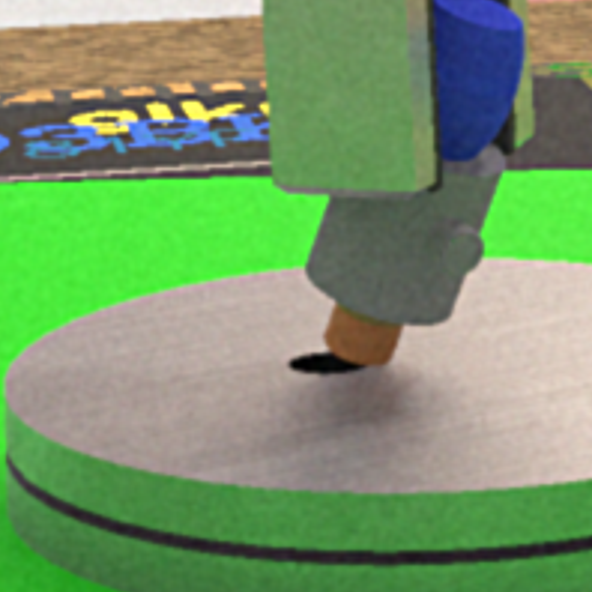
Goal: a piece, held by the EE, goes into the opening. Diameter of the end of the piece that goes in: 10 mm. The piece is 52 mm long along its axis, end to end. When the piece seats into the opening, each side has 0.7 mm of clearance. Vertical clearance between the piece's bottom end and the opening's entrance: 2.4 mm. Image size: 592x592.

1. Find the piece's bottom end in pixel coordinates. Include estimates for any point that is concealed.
(357,349)

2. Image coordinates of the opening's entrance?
(329,363)

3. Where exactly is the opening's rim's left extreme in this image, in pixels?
(287,364)

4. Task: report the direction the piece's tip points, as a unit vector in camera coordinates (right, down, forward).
[-0.35, 0.91, 0.24]

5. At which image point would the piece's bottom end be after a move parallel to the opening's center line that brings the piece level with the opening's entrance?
(357,366)

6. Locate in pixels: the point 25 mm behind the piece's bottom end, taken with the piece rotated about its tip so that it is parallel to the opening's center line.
(354,173)

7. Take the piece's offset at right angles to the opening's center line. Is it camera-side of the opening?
Yes.

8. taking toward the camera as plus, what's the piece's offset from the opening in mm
+2.3 mm

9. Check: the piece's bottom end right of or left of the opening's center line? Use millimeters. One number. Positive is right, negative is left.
3.8

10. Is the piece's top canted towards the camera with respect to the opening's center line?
yes

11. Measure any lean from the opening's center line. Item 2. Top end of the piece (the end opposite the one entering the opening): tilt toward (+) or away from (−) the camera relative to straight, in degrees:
7.8°

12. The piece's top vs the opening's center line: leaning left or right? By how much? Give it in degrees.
18.9° right

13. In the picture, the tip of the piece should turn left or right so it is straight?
right
